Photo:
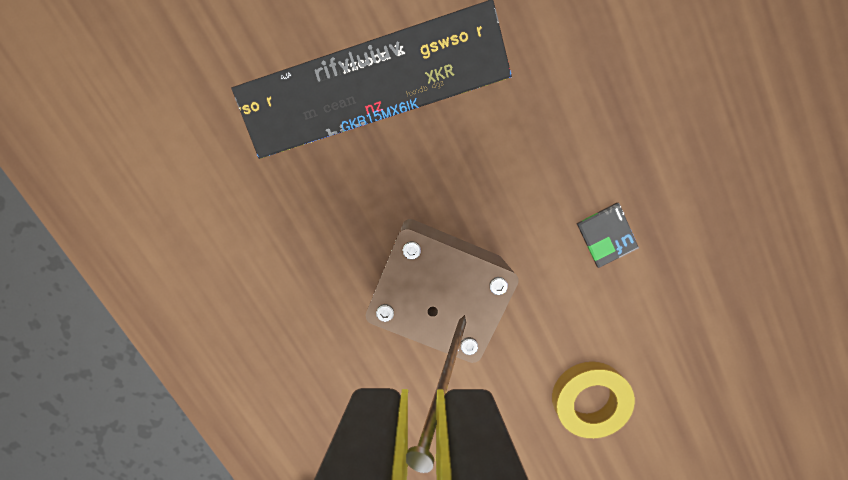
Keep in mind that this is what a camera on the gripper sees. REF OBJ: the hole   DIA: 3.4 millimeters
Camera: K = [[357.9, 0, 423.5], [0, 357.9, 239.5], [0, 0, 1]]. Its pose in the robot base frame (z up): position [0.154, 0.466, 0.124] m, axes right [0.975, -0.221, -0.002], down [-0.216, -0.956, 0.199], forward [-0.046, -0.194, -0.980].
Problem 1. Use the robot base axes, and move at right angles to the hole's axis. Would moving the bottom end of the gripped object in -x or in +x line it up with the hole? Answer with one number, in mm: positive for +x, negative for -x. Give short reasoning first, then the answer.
Move right ≈ -9.1 mm, along [1.00, -0.06, 0.00]
Move away from the camera ≈ 1.9 mm, along [-0.06, -1.00, 0.00]
x: -9.1 × 1.0 + 1.9 × -0.06 = -9.2 mm
So: -9.2

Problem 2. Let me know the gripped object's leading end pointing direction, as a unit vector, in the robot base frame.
[0.30, 0.11, -0.95]

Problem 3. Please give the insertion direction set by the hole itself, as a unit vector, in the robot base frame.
[0.00, 0.00, -1.00]

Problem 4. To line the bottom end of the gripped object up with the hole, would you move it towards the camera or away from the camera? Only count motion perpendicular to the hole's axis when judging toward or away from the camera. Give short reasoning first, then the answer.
Leading end at [464, 315], hole at [432, 311]
Gap along the axis ≈ 10.5 mm
Pushed straight in, it lands at [460, 301]
Its miss has a component of 5.6 px towards the camera
Scale that way ≈ 3.02 px/mm
Offset = 5.6 / 3.02 = 1.9 mm
So: Away

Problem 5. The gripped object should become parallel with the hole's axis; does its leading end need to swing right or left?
Left

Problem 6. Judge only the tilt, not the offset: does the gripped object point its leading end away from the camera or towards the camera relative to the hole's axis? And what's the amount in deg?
Towards, 8°

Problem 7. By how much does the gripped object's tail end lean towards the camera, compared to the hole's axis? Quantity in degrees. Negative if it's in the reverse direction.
-8

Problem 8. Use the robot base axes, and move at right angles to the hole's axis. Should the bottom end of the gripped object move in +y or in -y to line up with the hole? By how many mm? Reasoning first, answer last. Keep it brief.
Move right ≈ -9.1 mm, along [1.00, -0.06, 0.00]
Move away from the camera ≈ 1.9 mm, along [-0.06, -1.00, 0.00]
y: -9.1 × -0.06 + 1.9 × -1.0 = -1.4 mm
So: -y, 1.4 mm

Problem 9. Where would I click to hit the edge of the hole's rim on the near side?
[431, 306]

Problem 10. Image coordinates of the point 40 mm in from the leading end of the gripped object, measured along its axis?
[427, 435]

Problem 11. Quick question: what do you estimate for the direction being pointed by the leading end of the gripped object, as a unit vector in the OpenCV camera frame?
[0.27, -0.36, 0.89]

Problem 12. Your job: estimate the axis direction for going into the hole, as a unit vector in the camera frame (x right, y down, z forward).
[0.00, -0.20, 0.98]

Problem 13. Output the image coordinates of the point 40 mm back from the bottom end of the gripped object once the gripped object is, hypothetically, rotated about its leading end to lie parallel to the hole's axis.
[489, 409]

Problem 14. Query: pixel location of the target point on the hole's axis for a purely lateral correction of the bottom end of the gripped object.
[433, 326]

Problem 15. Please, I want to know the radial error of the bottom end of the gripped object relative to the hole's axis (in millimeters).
9.3 mm
